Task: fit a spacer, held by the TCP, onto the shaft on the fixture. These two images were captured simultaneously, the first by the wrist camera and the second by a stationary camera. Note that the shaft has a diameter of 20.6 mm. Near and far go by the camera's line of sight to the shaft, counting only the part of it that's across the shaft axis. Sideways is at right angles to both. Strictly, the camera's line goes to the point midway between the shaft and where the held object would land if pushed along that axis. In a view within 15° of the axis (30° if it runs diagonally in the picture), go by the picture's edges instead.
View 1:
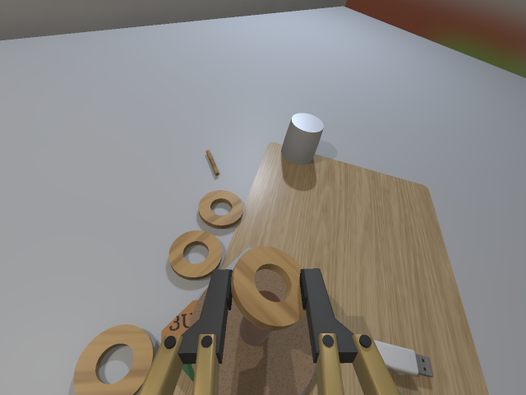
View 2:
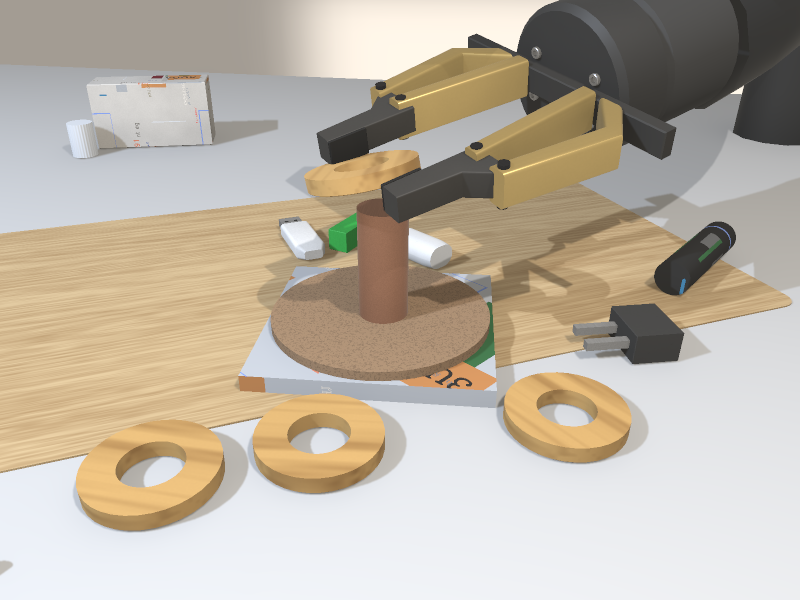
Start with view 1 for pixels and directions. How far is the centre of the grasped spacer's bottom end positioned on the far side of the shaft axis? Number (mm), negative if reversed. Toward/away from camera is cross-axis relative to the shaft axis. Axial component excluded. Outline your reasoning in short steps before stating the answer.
View 1: leading end at (269, 286), shaft at (265, 309)
View 2: leading end at (364, 180), shaft at (382, 207)
Let g be the gap along the axis, d the offset away from view 1's camera, and s the offset to the right in view 1
s ≈ -3.6 mm
In view 1 it looks 10.5 mm out along the axis: 0.32 g + 0.95 d + 0.04 s = 10.5
In view 2 it looks 10.1 mm out along the axis: 0.94 g - 0.03 d + 0.35 s = 10.1
Solving: g = 12.3 mm, d = 7.1 mm
So: 7.1
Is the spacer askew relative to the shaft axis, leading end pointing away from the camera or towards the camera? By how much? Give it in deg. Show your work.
If it were straight, the spacer would be seen about 23° from end-on
It's seen about 34° from end-on
Its top leans 34 - 23 = 11° away from the camera, so its leading end points towards the camera
So: 11° towards
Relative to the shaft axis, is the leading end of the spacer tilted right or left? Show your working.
Leading end at (269, 286)
10 mm back along its center line: (276, 278)
If it were straight, that would be at (272, 279)
The difference has a component of 2.6 px right
At about 1.99 px/mm, that's 2.6 / 1.99 = 1.3 mm
Its top leans asin(1.3 / 10) = 7° that way, so its leading end points left
So: left
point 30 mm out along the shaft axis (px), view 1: (275, 290)
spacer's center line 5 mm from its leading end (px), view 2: (361, 167)
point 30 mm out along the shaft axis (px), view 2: (382, 130)
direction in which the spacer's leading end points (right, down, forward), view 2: [0.18, 0.91, 0.36]
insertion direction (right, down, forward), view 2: [-0.01, 0.88, 0.47]
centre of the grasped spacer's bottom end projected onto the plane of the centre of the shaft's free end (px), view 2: (365, 211)
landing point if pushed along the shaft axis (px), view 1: (265, 294)
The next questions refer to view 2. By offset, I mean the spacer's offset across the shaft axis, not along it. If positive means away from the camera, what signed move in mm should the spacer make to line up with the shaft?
+4.1 mm
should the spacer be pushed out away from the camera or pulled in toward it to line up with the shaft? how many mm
pushed out away from the camera, 4.1 mm
